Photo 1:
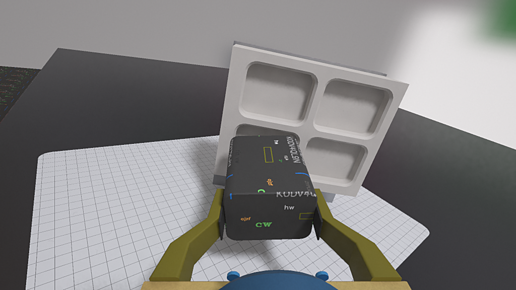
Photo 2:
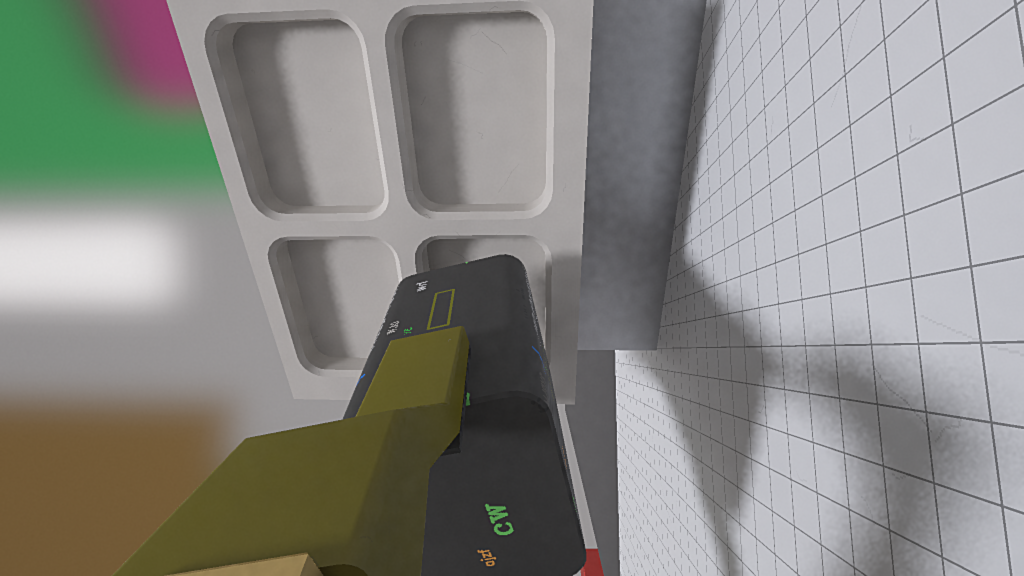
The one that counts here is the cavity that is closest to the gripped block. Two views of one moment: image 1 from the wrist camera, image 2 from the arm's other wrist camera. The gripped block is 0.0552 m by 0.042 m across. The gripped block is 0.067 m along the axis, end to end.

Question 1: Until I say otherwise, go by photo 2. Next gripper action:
Tilt the gripped block's back end 5 degrees left and 3 degrees farther from the camera, pivoting on its leading end. Turn it 11 degrees clockwise, as seen from its back end. Move the gripped block 0.0011 m right and 0.0019 m closer to the camera. Then guide it straight in.
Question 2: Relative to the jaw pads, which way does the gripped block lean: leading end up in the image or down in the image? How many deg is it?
Down, 2 degrees
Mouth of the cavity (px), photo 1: [263, 151]
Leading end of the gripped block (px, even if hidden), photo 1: [263, 156]
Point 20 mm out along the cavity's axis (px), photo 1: [265, 162]
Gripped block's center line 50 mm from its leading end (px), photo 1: [267, 198]
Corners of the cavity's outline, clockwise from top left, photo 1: [237, 124], [299, 135], [287, 175], [230, 166]
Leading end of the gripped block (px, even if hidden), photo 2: [477, 337]
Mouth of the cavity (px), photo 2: [485, 313]
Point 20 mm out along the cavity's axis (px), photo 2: [479, 345]
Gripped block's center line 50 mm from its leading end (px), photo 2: [473, 449]
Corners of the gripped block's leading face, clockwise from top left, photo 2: [393, 280], [519, 251], [552, 387], [442, 410]
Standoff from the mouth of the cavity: 0.0132 m
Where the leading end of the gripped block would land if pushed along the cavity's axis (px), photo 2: [482, 317]
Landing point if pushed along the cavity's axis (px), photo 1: [262, 149]
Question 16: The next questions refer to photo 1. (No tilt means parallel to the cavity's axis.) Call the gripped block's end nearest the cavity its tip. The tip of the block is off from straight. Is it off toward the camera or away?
toward
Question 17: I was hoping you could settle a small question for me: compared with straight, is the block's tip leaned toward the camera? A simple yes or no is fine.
Yes
